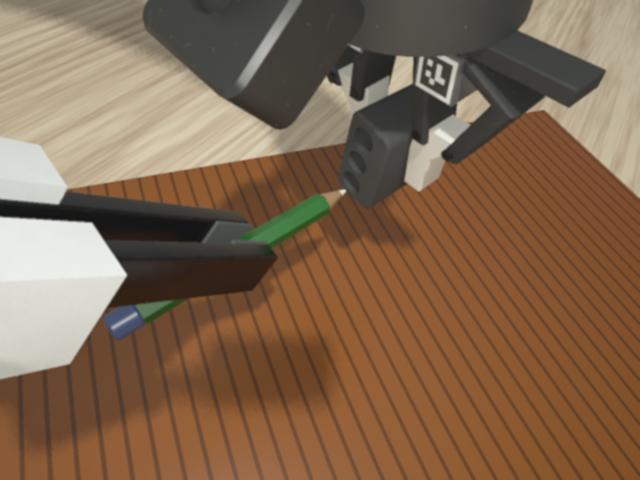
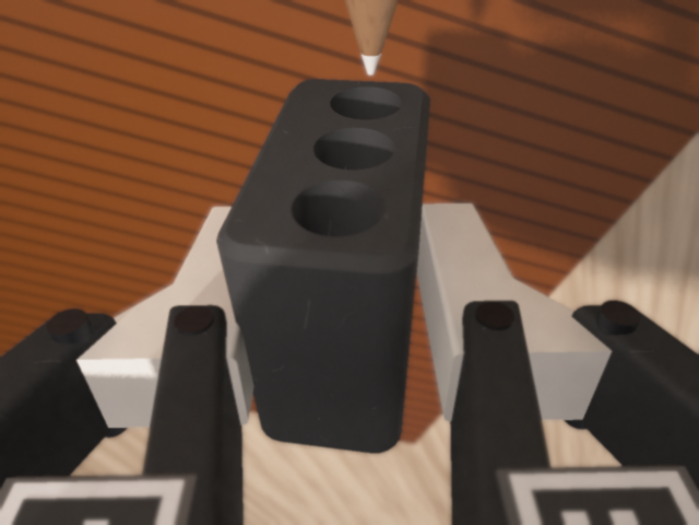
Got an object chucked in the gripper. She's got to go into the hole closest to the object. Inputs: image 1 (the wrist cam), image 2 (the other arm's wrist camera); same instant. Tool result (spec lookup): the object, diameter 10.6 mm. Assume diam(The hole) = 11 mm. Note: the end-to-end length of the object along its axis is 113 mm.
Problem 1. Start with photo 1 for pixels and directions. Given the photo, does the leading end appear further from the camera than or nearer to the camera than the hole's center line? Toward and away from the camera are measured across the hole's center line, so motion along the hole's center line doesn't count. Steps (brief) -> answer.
Photo 1: leading end at (345, 190), hole at (351, 182)
Photo 2: leading end at (370, 73), hole at (366, 102)
Let g be the gap along the axis, d the offset away from photo 1's camera, and s the offset downward in photo 1
s ≈ 1.8 mm
In photo 1 it looks 4.4 mm out along the axis: 0.85 g + 0.53 d = 4.4
In photo 2 it looks 0.7 mm across the axis (right is positive): 0.56 d - 0.83 s = 0.7
Solving: g = 2.7 mm, d = 3.9 mm
Answer: further
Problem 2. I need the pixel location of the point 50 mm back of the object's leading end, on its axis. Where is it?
(255, 243)
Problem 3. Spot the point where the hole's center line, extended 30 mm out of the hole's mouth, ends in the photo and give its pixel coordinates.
(299, 212)
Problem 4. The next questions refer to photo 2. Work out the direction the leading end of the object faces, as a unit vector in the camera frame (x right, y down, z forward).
[0.02, 0.73, 0.68]
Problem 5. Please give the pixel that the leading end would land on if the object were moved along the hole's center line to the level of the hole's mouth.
(370, 89)
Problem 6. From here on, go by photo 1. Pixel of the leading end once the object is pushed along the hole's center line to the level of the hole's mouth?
(349, 188)
